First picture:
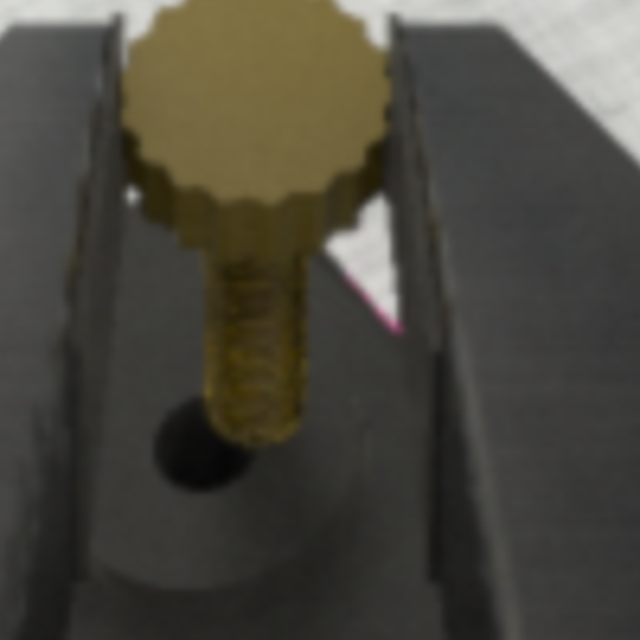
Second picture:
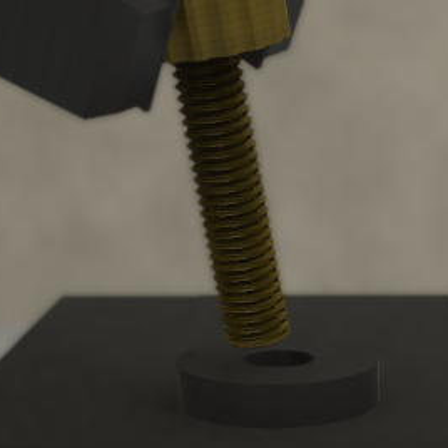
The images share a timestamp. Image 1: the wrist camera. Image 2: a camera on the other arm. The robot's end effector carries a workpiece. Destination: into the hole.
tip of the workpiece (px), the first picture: (255, 403)
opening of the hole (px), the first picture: (206, 442)
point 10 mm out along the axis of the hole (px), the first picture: (169, 350)
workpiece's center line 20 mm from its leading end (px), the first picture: (255, 208)
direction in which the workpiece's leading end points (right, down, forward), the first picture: [0.00, 0.73, 0.69]
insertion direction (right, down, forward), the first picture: [0.20, 0.73, 0.66]
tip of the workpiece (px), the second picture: (258, 336)
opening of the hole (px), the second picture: (278, 358)
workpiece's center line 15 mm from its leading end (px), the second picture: (226, 171)
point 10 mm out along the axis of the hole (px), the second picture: (274, 250)
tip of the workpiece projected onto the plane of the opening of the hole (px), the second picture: (259, 367)
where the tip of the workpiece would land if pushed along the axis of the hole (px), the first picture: (265, 428)
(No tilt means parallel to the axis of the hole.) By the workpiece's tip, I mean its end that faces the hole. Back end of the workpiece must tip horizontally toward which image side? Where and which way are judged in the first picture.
Left
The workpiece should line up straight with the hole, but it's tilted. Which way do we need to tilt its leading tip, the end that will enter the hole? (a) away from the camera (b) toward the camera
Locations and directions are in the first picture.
b
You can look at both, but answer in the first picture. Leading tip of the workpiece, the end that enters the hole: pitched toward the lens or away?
Away
